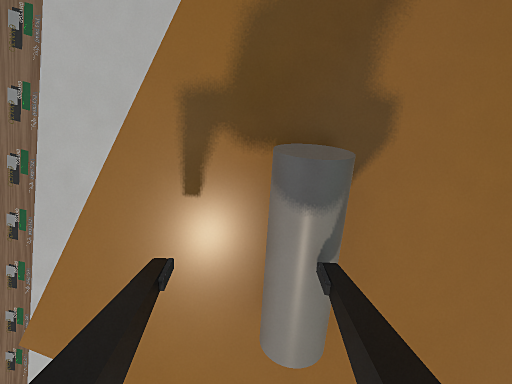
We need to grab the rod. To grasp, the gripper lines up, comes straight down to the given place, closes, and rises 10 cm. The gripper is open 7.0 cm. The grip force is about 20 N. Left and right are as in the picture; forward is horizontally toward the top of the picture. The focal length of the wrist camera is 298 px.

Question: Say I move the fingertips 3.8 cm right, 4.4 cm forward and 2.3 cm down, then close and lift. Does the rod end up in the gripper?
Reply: Yes

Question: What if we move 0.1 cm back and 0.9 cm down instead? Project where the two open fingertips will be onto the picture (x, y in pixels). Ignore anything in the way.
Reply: (178, 253) and (312, 257)

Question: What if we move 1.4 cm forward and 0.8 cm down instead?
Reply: (175, 229) and (315, 233)

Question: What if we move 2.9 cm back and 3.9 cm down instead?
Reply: (193, 268) and (301, 271)

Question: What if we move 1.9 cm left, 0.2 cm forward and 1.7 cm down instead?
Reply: (147, 242) and (276, 246)
